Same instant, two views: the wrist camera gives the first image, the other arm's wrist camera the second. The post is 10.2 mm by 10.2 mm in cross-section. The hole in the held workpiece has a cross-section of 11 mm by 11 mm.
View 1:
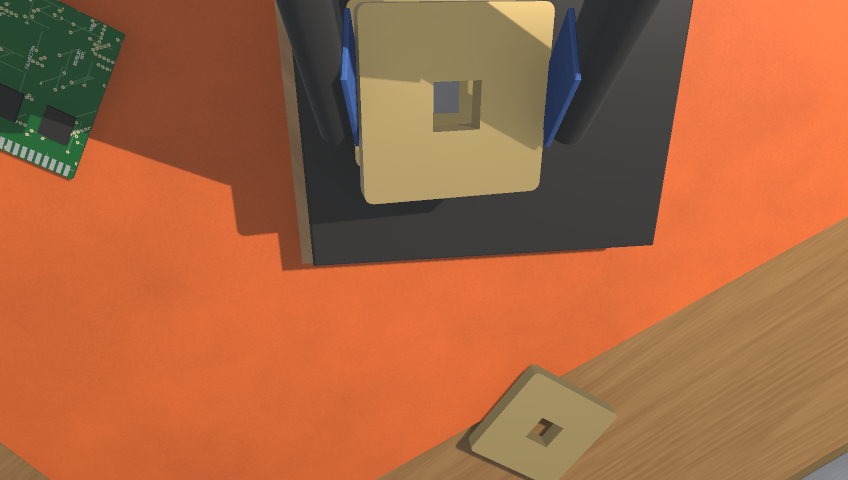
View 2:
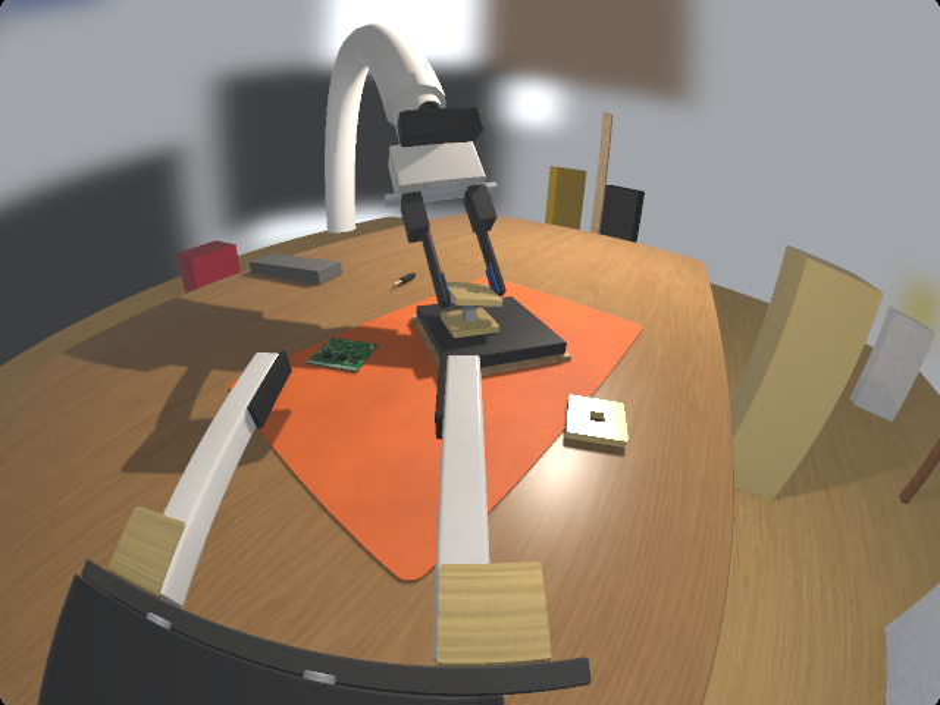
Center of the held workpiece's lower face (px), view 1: [449, 101]
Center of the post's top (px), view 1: [438, 92]
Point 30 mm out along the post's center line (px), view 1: [459, 120]
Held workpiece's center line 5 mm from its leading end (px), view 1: [455, 105]
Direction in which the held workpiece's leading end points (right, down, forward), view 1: [-0.24, -0.40, 0.88]
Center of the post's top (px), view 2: [469, 307]
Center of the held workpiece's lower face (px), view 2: [471, 296]
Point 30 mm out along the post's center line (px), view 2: [471, 276]
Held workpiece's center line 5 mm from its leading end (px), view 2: [472, 291]
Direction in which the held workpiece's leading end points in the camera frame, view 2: [-0.17, 0.87, 0.46]
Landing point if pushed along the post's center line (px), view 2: [470, 307]
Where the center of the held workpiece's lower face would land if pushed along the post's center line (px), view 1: [442, 92]

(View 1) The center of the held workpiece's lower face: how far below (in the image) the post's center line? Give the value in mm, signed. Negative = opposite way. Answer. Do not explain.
0
